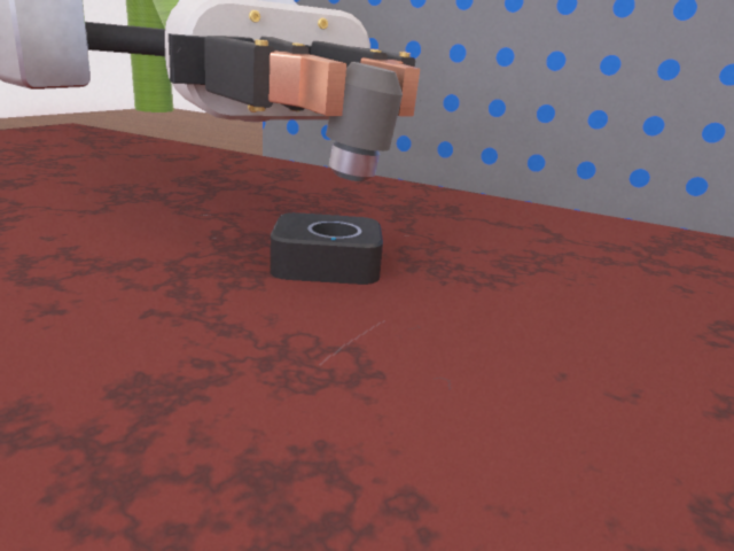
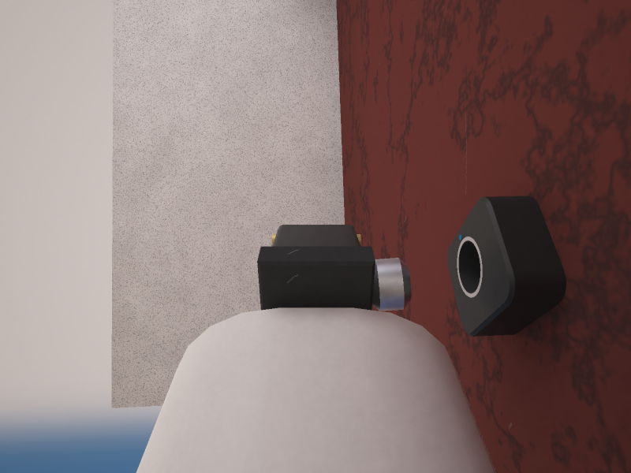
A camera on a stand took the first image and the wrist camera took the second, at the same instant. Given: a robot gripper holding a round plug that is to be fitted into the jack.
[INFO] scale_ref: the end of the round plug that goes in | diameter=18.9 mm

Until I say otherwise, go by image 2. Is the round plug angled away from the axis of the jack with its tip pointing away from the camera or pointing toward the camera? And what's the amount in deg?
8 deg toward
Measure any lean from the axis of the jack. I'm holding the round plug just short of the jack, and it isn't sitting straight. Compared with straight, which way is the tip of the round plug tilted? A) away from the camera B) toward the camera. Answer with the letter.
B
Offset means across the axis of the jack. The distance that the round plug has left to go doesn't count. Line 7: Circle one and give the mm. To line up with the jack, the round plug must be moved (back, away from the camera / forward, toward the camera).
Forward, toward the camera, 3 mm
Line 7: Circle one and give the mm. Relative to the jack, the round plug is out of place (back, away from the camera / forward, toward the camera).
Back, away from the camera, 3 mm
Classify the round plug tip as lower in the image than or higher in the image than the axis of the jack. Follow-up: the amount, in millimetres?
5 mm lower
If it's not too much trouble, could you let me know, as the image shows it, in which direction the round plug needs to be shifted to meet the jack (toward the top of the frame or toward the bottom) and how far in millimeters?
Toward the top of the frame, 5 mm
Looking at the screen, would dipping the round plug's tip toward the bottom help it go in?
Yes
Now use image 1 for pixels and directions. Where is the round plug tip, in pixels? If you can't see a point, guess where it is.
(350, 176)
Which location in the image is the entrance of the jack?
(334, 229)
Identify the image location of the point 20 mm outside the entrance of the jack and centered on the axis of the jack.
(337, 181)
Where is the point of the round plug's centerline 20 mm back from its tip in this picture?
(361, 126)
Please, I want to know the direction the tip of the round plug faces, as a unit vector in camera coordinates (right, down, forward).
[-0.22, 0.89, 0.39]
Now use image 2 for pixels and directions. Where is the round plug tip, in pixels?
(408, 282)
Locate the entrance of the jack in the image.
(468, 266)
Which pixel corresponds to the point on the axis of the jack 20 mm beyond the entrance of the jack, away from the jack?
(414, 268)
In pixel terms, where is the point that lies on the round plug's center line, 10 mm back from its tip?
(380, 284)
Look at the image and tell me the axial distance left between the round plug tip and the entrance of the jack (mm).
22
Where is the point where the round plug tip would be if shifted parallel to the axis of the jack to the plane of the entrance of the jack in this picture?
(466, 281)
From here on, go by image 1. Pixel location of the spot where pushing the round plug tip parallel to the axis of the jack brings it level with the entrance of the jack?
(347, 227)
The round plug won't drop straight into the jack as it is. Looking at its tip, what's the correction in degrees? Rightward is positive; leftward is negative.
+8°
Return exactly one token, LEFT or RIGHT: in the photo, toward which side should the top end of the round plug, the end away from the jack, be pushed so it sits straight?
LEFT
